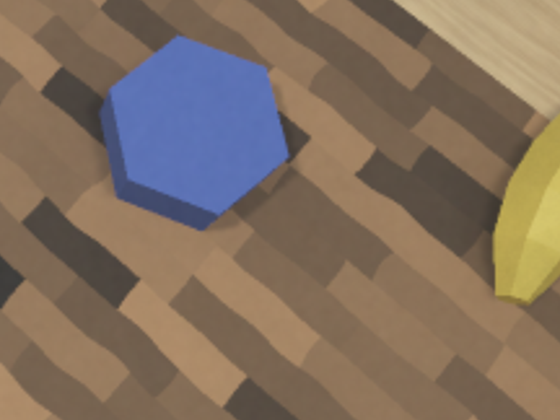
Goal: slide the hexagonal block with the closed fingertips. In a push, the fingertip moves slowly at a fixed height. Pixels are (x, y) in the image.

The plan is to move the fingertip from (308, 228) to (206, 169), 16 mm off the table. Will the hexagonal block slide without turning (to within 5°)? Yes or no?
No
